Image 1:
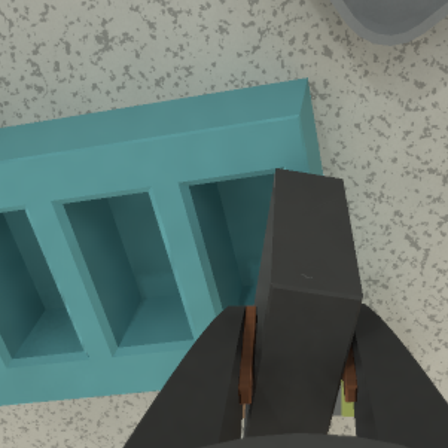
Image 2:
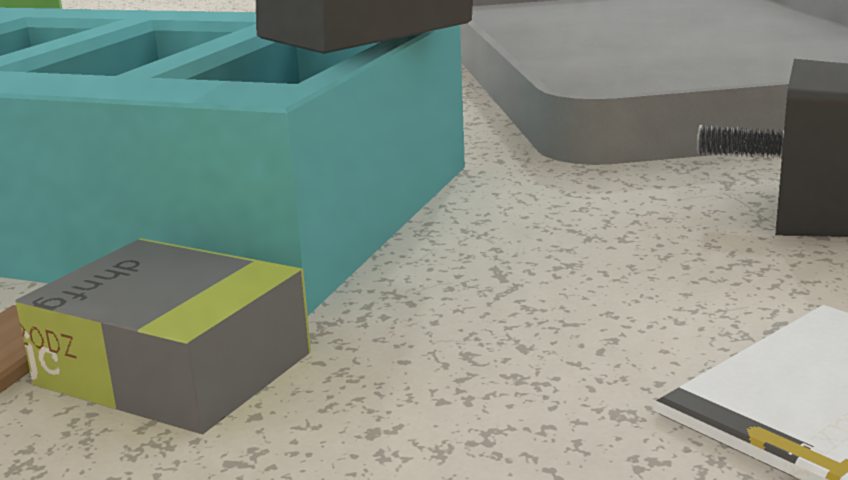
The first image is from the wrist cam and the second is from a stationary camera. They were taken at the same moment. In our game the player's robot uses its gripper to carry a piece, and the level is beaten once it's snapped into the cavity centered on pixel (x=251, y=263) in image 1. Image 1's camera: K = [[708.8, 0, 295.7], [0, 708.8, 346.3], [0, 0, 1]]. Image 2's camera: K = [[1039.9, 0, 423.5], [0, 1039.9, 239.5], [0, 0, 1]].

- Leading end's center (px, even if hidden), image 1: (295, 245)
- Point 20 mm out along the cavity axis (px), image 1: (242, 301)
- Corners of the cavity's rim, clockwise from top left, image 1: (187, 188), (278, 175), (309, 330), (228, 339)
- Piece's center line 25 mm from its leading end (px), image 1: (296, 291)
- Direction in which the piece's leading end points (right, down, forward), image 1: [-0.01, -0.56, 0.83]
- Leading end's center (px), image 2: (369, 30)
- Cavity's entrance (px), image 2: (293, 49)
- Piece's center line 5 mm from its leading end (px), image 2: (369, 4)
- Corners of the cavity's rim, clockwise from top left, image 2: (166, 75), (294, 24), (400, 26), (292, 80)
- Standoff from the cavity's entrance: 2.8 mm
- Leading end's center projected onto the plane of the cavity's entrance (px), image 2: (370, 45)
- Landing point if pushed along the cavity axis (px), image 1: (296, 240)
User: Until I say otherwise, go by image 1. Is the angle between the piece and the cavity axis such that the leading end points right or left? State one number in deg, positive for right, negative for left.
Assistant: -4.2
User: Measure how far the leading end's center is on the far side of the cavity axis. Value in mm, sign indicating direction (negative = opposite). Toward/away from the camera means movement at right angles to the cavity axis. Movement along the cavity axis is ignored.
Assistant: -10.0
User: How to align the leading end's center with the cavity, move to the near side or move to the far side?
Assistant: Far side
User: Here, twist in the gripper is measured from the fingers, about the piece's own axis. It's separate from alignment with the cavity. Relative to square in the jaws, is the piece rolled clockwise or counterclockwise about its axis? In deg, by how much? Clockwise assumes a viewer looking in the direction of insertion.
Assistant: 10.6° clockwise
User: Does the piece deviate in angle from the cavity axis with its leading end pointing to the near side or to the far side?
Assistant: Far side
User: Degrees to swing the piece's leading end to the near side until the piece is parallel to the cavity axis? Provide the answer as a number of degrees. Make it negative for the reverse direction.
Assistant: 2.1
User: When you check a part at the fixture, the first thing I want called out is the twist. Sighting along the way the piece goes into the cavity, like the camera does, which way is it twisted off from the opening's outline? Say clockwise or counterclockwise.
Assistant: clockwise
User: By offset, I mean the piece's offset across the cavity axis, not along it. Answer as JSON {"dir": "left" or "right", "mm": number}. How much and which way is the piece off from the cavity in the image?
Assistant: {"dir": "right", "mm": 10.8}
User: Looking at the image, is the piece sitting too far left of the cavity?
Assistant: No
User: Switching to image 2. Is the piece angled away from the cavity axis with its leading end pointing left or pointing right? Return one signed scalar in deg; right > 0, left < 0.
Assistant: -4.4
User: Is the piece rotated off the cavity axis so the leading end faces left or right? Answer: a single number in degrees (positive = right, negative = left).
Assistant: -4.4
